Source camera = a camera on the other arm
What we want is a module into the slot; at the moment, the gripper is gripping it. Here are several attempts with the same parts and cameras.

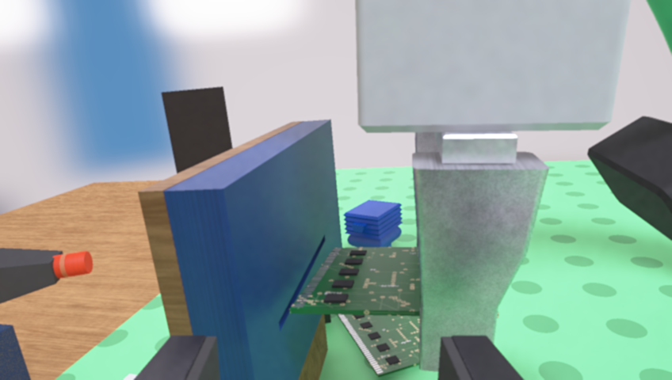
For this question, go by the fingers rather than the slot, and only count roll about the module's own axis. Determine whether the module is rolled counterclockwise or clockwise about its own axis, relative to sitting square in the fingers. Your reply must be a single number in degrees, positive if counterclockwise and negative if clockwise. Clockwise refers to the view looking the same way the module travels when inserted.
-11
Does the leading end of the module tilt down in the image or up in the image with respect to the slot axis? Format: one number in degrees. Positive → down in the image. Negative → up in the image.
0

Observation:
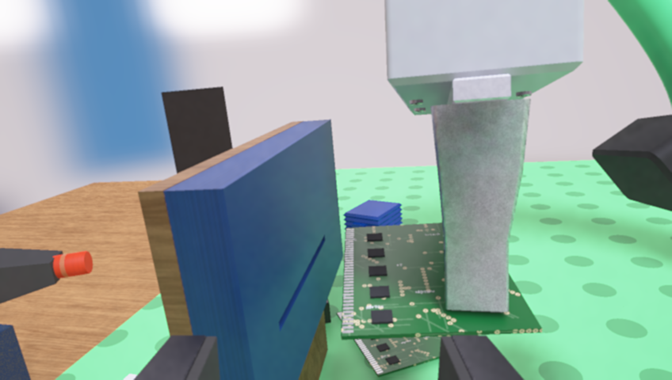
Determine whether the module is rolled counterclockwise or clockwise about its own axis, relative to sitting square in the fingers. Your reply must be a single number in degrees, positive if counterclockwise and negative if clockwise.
17
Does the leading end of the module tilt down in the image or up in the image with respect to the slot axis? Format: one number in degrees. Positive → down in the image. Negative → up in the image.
3

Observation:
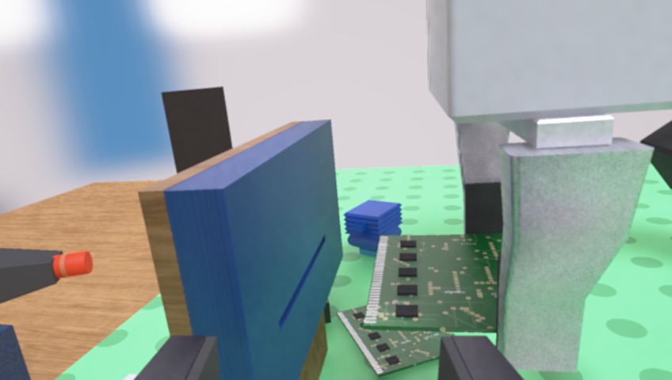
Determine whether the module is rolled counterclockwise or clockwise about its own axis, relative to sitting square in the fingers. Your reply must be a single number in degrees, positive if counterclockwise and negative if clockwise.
0
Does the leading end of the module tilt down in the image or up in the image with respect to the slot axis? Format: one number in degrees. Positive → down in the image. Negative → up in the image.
0

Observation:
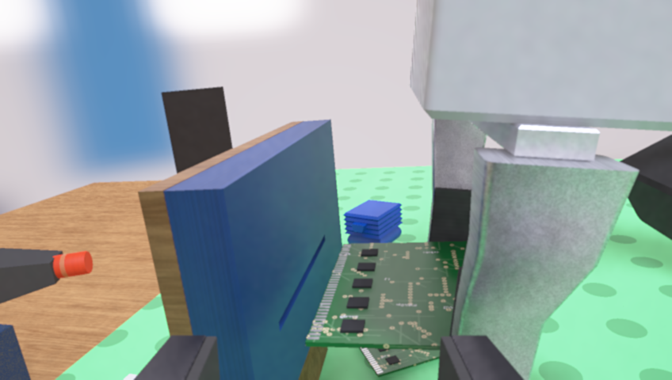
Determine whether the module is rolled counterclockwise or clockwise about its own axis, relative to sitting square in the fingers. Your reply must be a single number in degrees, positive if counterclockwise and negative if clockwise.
0
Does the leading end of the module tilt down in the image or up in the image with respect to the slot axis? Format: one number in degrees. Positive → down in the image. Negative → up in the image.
0

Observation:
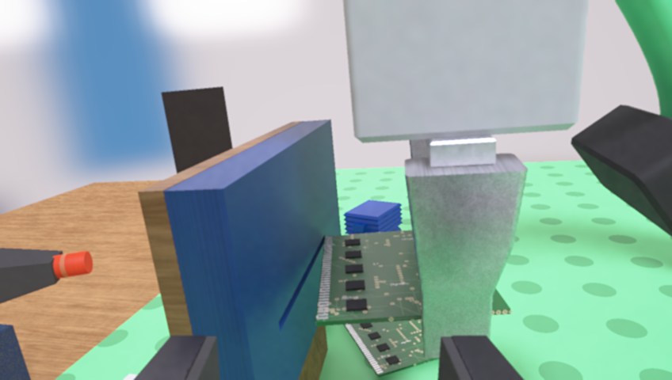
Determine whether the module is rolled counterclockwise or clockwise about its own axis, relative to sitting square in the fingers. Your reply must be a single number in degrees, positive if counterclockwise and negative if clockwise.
-4
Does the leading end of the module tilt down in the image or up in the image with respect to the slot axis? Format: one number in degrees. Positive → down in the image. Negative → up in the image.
4

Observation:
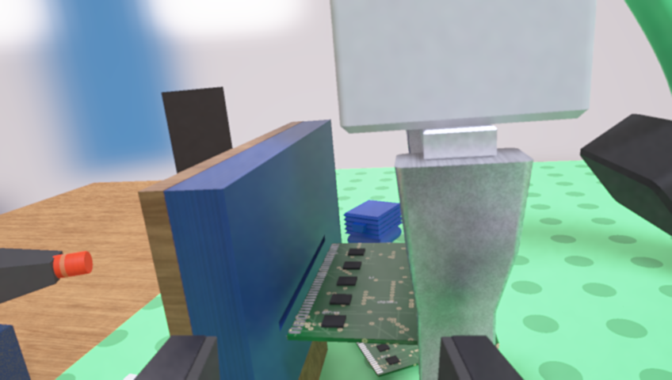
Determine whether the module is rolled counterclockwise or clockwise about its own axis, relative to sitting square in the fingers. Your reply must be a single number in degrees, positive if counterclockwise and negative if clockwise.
0
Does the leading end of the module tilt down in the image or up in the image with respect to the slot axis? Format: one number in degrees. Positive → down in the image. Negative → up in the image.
0

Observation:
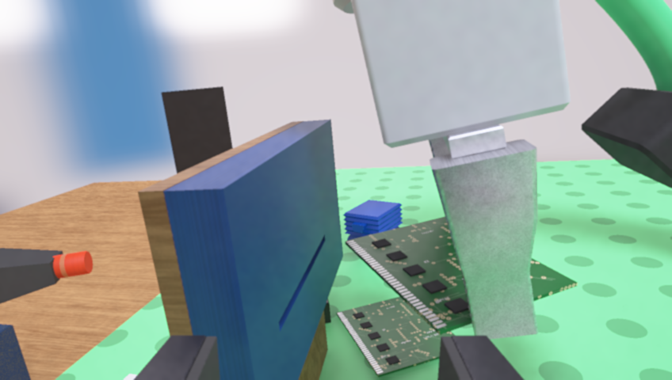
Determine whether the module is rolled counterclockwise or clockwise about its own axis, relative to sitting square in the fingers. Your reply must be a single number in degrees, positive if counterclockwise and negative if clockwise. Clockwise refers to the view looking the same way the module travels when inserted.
5
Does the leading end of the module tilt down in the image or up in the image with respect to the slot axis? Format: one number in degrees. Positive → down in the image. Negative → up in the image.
15
